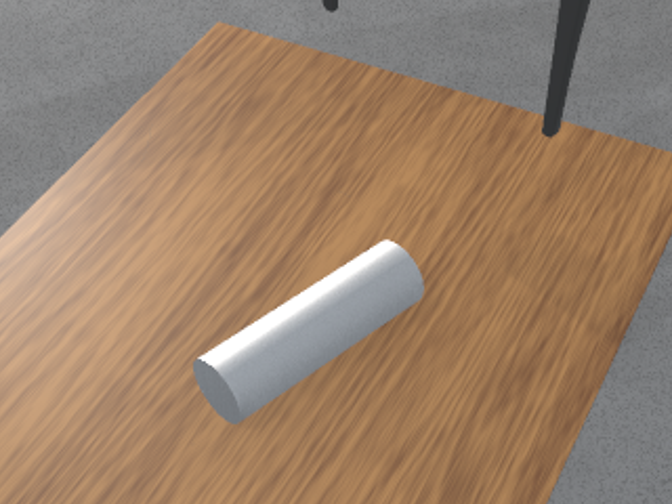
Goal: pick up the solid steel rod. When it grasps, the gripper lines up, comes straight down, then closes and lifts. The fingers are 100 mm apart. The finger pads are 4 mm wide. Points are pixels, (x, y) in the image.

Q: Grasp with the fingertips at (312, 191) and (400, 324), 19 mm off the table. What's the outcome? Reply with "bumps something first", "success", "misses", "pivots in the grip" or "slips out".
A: slips out
